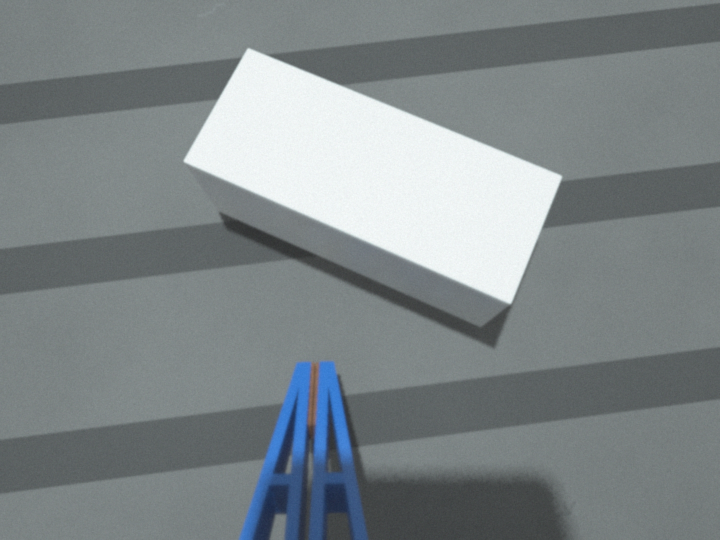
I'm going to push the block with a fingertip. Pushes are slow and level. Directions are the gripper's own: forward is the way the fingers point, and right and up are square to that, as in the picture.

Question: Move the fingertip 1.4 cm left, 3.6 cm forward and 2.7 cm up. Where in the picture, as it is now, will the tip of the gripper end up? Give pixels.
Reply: [255, 179]

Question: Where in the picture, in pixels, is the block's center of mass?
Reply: [370, 195]

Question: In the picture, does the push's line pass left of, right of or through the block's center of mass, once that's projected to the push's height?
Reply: Left of it

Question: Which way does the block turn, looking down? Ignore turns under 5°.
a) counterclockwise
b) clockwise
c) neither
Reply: b
